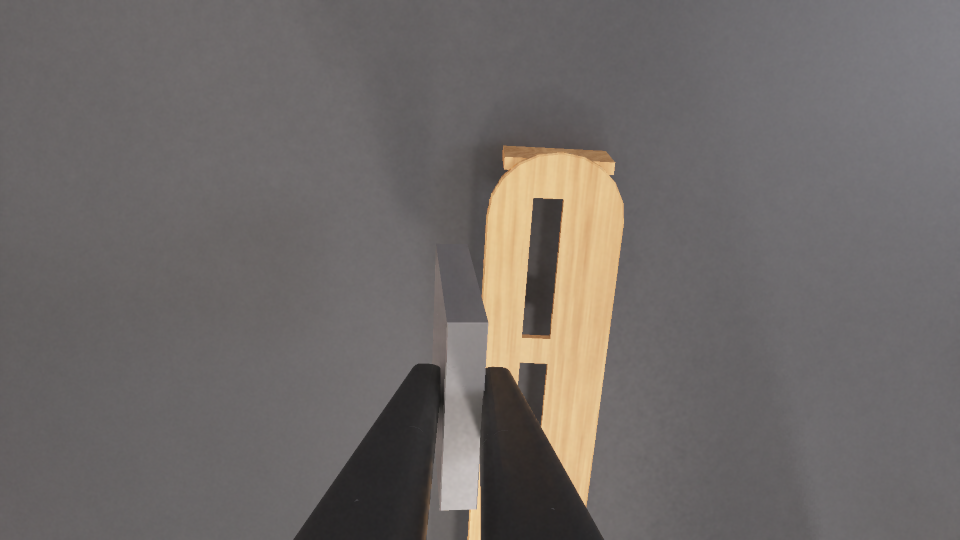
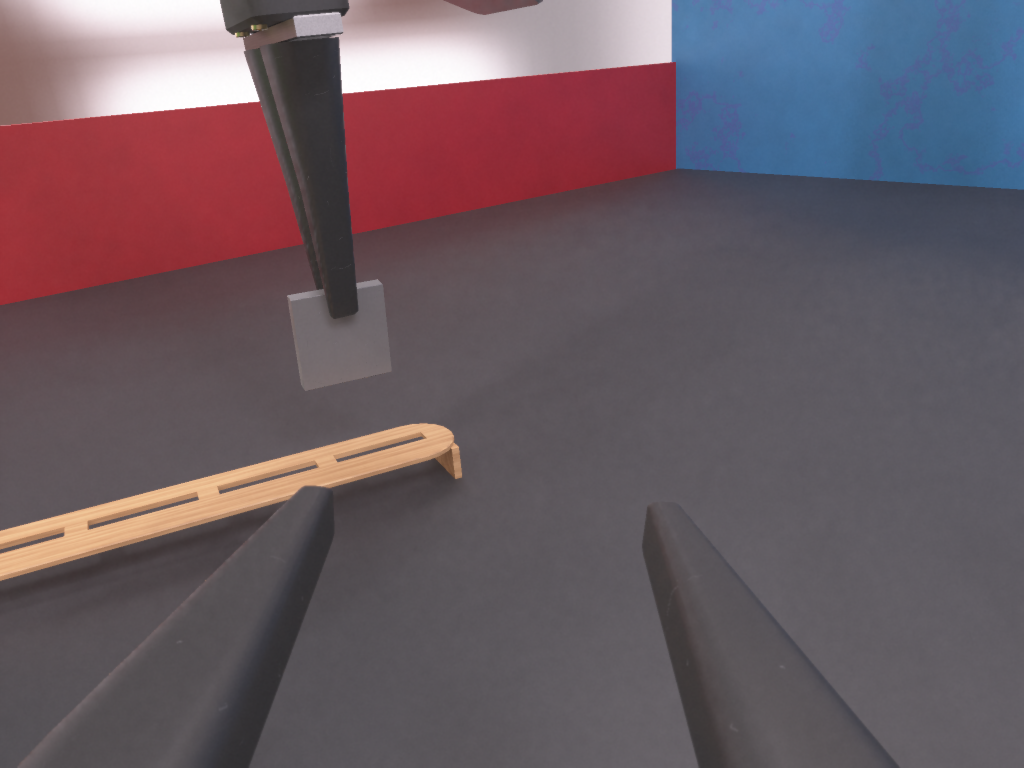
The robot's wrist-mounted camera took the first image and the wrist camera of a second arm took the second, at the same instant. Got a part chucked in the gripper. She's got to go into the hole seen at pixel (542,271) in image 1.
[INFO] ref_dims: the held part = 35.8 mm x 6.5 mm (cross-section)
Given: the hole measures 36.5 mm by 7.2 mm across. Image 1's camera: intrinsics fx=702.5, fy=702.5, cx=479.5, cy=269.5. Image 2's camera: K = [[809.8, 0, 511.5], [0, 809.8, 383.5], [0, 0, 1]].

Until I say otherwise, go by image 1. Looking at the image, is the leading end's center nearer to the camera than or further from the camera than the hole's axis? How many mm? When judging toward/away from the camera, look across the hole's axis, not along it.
Further, 1.4 mm

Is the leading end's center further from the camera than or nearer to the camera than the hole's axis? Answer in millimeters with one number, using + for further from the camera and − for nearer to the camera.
1.4

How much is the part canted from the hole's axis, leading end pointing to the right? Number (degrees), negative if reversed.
-6

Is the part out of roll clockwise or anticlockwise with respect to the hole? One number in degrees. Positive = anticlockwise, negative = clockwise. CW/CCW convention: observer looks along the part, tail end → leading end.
0

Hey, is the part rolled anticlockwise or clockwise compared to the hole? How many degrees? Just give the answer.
0°

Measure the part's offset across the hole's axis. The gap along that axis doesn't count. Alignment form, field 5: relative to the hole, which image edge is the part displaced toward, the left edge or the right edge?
Left edge

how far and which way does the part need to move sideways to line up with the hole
22.0 mm right
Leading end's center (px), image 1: (448, 322)
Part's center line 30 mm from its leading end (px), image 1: (459, 396)
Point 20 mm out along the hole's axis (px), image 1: (549, 304)
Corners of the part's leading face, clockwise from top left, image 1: (435, 243), (467, 243), (460, 395), (431, 395)
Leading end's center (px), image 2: (347, 378)
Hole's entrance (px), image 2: (380, 446)
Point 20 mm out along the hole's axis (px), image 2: (373, 400)
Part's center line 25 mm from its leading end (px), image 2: (339, 321)
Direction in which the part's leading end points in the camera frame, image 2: [0.02, 0.89, 0.45]
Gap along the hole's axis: 23.1 mm
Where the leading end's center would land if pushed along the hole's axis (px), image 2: (355, 430)
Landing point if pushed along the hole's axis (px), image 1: (452, 281)
